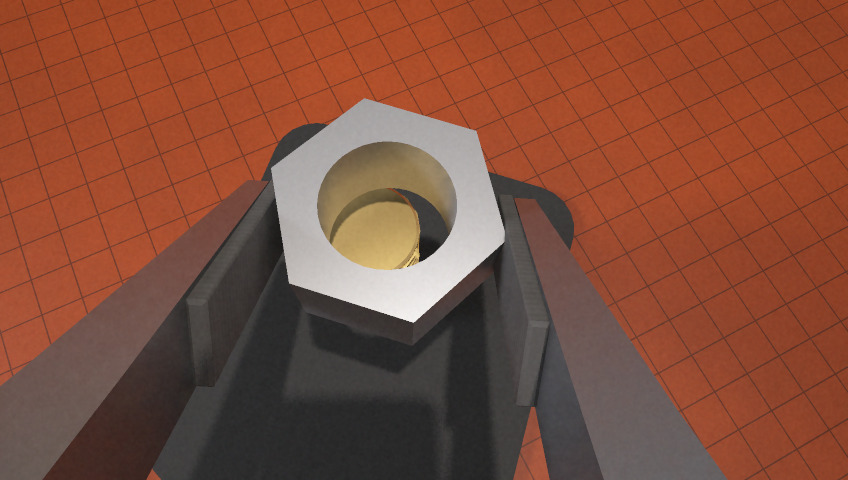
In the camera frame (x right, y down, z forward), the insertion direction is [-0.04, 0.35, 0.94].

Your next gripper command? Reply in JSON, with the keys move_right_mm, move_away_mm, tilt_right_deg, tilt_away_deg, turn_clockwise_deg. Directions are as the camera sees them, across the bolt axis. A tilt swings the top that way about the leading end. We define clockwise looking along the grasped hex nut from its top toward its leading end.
{"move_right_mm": -3.6, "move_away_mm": 5.7, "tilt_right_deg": 0, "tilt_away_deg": 0, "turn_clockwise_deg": 0}
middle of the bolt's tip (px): [367, 229]
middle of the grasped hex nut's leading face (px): [389, 242]
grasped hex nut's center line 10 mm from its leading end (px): [388, 220]
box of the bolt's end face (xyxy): [319, 185, 416, 275]
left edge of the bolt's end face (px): [319, 233]
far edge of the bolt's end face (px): [363, 185]
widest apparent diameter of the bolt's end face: 97 px
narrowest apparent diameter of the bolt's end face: 90 px
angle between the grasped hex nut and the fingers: 45°
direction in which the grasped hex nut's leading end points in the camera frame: [-0.04, 0.35, 0.94]
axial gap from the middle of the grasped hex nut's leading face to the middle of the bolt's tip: 7.2 mm
